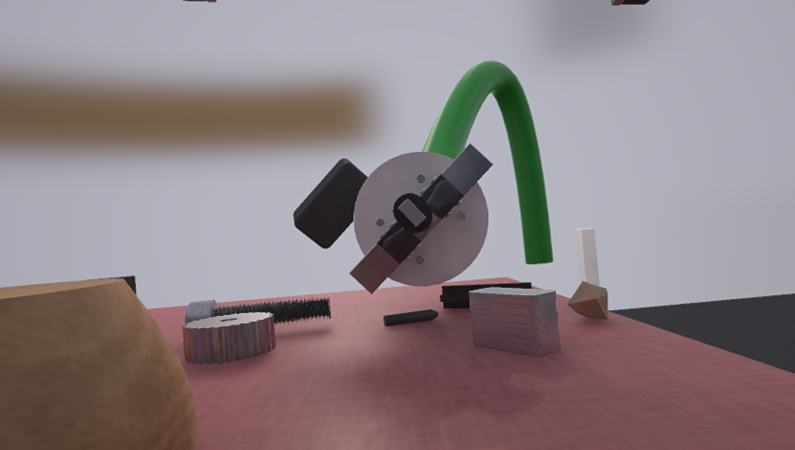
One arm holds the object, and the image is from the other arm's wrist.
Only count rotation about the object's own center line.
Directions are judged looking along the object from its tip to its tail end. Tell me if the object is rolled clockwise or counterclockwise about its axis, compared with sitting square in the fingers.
Clockwise
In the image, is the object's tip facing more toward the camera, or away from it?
Toward
